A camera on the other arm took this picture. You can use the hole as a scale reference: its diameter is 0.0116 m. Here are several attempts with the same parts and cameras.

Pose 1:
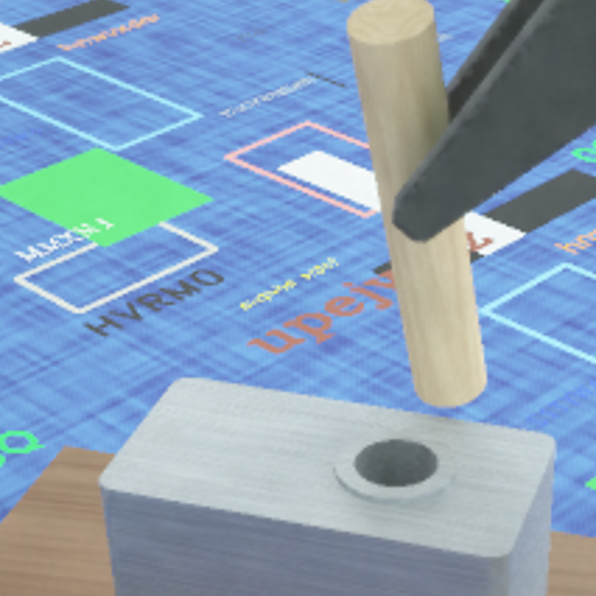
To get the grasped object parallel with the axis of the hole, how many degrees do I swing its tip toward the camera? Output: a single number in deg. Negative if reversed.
+10.9

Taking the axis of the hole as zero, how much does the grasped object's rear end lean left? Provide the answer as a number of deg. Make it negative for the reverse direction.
+7.9

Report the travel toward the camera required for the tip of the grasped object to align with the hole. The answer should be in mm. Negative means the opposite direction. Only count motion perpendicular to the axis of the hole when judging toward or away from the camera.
+17.1
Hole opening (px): [396, 462]
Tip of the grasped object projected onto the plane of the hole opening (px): [450, 396]

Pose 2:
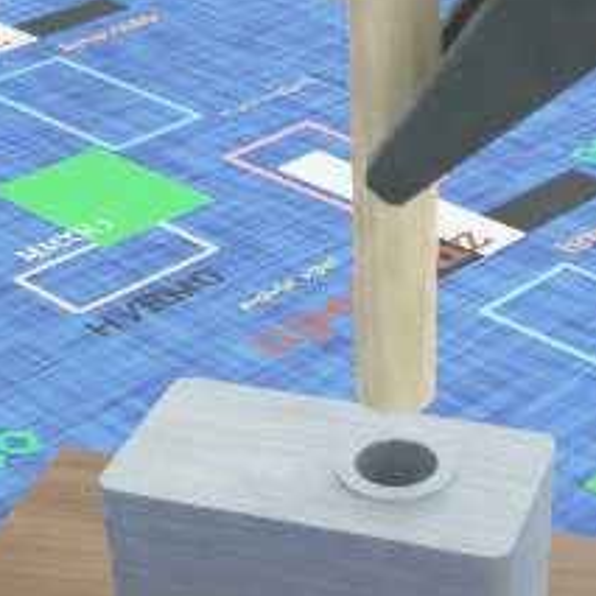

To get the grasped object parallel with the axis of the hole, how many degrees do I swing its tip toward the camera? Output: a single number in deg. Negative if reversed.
+0.3

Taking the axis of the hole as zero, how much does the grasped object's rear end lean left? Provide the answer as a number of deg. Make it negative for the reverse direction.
-0.3

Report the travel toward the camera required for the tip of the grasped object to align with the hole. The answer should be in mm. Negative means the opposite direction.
0.0
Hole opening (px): [396, 462]
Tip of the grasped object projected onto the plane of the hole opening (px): [396, 462]

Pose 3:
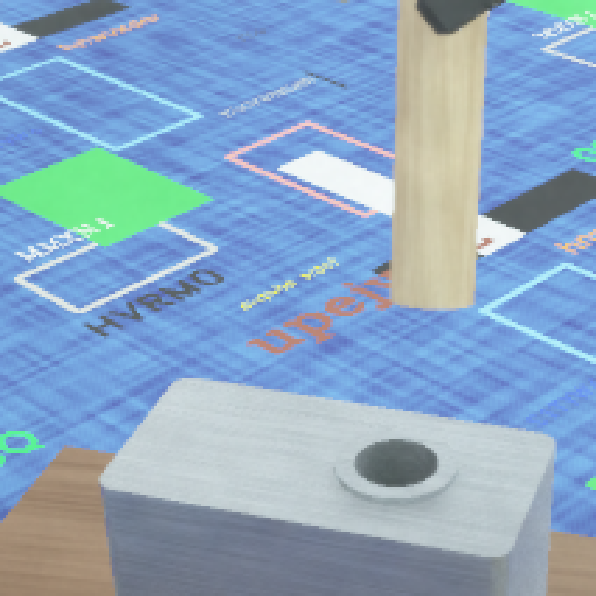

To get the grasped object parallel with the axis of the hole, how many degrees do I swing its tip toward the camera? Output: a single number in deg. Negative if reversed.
-19.2

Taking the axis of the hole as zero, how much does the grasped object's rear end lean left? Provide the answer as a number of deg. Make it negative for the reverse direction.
-2.0

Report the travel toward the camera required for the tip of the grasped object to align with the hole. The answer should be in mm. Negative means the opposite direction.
-5.5
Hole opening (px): [396, 462]
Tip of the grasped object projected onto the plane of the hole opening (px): [430, 485]
